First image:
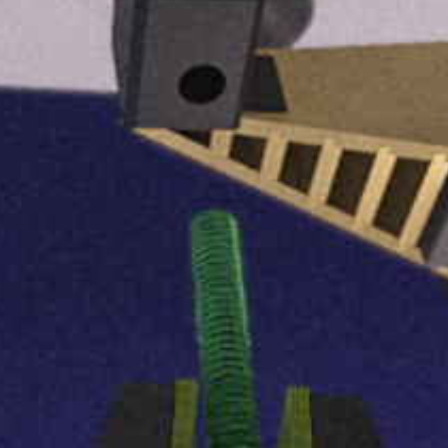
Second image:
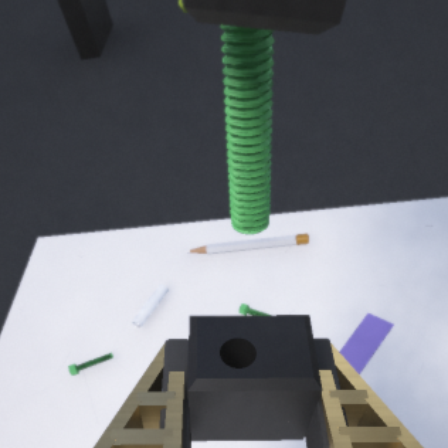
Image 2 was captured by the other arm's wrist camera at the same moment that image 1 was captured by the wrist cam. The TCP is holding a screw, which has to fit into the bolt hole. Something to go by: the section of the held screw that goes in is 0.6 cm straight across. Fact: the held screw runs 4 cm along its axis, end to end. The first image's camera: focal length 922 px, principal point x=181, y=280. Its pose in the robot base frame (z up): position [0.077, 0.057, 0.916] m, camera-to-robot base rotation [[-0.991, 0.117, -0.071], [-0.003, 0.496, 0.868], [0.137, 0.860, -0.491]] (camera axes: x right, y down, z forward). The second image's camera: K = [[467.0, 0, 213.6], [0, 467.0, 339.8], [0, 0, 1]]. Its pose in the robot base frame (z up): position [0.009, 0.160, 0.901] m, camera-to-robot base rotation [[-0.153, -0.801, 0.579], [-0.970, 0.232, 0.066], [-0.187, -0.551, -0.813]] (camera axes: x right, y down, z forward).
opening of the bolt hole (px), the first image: x=202, y=84
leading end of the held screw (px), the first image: x=212, y=223
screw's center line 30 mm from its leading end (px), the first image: x=231, y=433
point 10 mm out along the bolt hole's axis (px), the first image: x=212, y=127
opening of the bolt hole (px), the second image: x=238, y=352
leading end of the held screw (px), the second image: x=250, y=223
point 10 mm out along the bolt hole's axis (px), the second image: x=240, y=322
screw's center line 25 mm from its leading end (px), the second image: x=247, y=36
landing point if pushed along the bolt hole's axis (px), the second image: x=240, y=339
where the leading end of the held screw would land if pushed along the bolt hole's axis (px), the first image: x=181, y=81
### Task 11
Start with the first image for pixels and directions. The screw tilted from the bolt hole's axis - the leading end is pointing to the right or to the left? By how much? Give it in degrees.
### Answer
right, 6°
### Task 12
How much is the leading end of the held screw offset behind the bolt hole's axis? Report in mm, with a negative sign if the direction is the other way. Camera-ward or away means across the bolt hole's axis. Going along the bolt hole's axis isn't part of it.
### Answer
-1.6
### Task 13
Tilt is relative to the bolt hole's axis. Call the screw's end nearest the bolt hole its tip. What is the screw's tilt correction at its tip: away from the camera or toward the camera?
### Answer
The tip needs 3° away from the camera.
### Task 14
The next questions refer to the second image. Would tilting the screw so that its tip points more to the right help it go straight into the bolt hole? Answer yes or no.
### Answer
no
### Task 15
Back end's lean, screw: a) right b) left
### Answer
b
